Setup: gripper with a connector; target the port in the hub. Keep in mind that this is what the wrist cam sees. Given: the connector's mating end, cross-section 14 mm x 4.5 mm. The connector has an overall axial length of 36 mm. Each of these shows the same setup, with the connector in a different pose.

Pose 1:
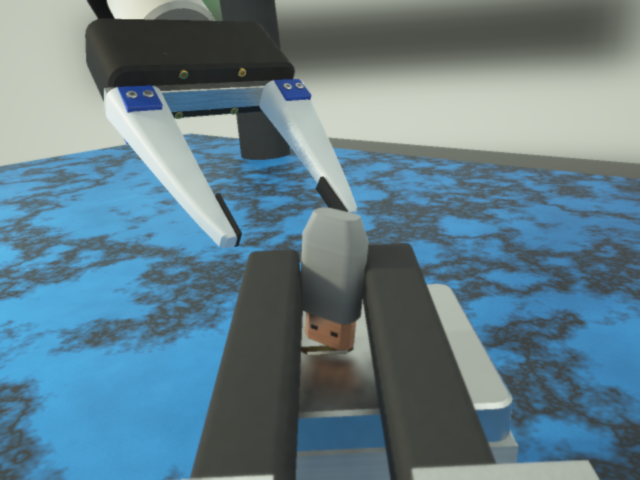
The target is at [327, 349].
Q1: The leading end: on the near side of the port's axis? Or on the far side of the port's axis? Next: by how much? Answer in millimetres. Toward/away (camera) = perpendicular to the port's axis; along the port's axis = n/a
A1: 0.0 mm

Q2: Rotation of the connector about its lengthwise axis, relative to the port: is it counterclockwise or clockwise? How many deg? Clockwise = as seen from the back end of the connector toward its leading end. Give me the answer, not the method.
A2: clockwise, 32°

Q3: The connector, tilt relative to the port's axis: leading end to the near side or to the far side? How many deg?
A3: far side, 1°

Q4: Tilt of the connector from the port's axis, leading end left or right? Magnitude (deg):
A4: left, 7°

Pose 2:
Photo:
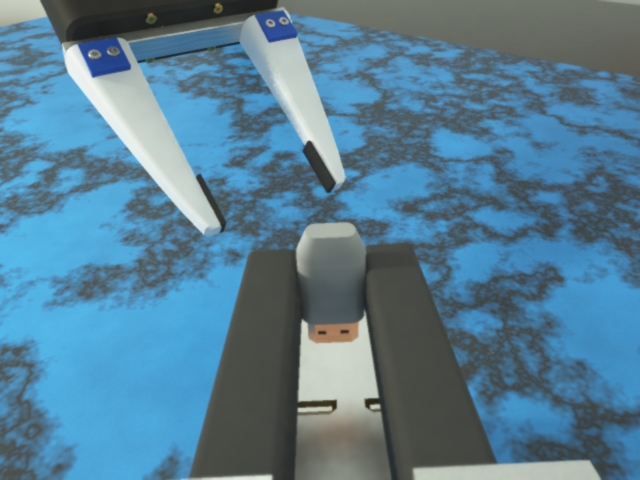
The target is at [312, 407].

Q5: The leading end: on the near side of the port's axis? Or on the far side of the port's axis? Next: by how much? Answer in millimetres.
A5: far side, 8.9 mm

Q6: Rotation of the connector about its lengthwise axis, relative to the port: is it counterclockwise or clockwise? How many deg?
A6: 0°

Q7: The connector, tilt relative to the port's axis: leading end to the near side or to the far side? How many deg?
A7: near side, 1°

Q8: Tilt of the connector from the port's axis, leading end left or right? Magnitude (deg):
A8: left, 1°

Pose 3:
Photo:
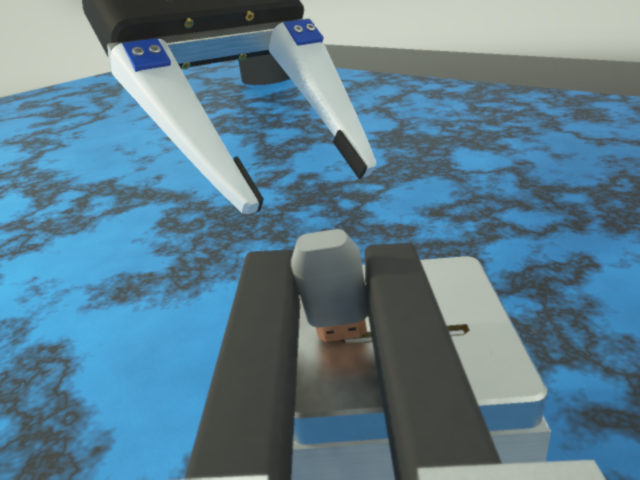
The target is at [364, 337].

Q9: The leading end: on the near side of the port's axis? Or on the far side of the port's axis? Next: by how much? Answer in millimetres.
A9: far side, 0.5 mm

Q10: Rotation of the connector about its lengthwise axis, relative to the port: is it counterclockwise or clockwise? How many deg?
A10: 0°

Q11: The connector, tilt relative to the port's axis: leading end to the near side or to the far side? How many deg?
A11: far side, 13°

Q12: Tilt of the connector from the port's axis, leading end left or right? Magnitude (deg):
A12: right, 5°

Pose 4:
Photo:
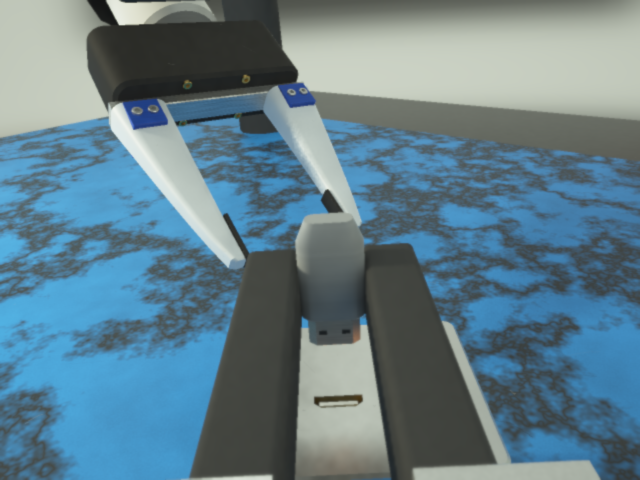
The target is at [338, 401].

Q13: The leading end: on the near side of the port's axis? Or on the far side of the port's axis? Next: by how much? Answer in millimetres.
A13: 0.0 mm

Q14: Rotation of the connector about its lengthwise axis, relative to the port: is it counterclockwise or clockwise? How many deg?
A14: 0°

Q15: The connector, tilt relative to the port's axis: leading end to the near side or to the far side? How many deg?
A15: 0°

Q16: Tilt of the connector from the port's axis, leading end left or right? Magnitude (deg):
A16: 0°

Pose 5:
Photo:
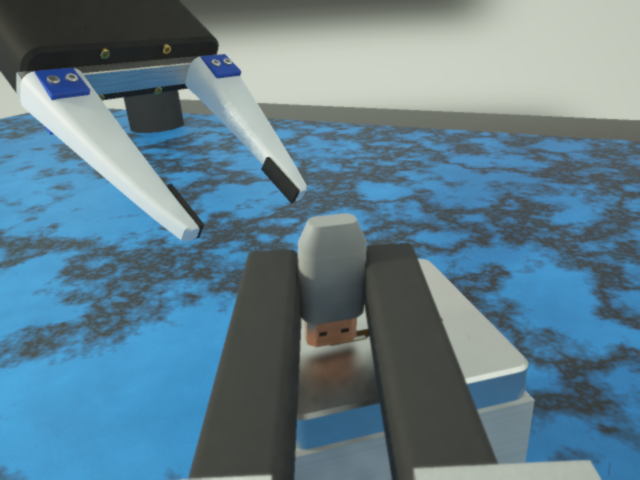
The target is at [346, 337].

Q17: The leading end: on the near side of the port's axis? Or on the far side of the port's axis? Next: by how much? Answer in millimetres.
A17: near side, 4.0 mm

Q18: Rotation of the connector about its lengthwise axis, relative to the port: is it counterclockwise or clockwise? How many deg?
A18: counterclockwise, 1°

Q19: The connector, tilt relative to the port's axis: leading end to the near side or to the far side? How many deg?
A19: far side, 2°

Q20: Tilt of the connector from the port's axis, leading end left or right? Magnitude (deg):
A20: left, 3°

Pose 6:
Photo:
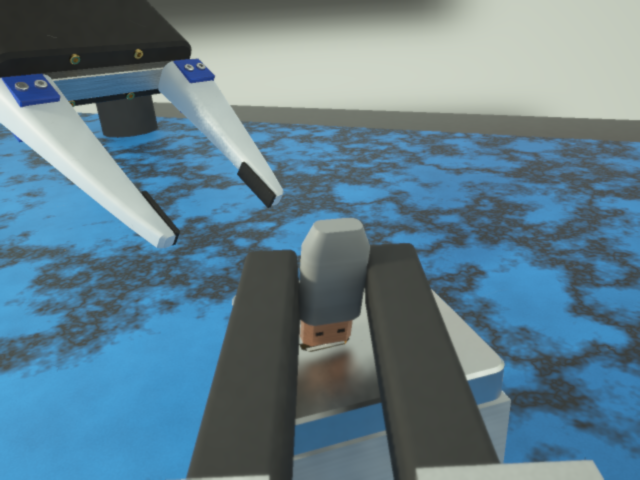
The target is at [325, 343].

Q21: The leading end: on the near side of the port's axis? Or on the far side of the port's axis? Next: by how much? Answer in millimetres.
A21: near side, 2.4 mm

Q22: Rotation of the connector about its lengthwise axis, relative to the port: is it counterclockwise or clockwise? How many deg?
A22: counterclockwise, 1°

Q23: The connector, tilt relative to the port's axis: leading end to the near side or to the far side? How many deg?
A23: far side, 6°

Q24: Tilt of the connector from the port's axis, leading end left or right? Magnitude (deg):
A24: left, 7°

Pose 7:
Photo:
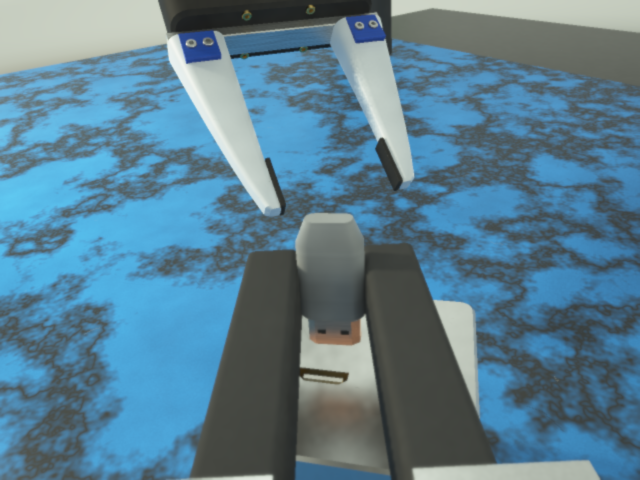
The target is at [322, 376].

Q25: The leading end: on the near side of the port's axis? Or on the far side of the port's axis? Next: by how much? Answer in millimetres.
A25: far side, 2.0 mm

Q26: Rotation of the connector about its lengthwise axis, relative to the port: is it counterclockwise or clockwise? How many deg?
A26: counterclockwise, 3°

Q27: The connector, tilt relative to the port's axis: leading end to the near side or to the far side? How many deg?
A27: near side, 7°

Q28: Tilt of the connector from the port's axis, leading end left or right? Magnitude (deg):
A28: left, 1°

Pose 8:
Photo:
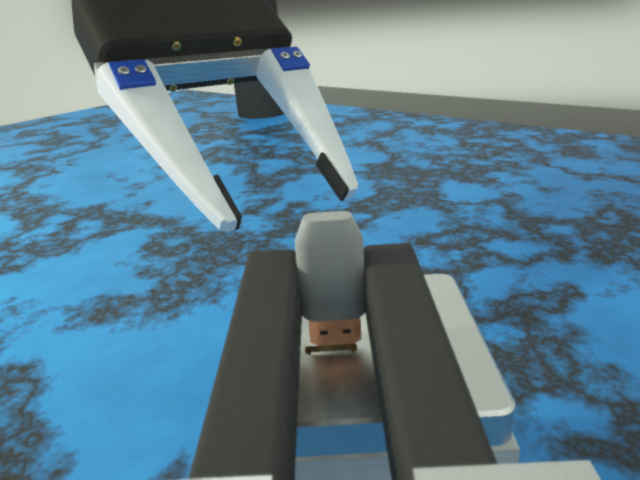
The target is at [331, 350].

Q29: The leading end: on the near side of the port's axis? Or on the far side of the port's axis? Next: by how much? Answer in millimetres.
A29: far side, 0.6 mm

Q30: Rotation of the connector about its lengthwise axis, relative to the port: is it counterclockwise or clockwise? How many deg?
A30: 0°

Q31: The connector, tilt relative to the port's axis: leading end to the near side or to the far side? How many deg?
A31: near side, 2°

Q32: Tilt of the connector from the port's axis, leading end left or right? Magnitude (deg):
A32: 0°
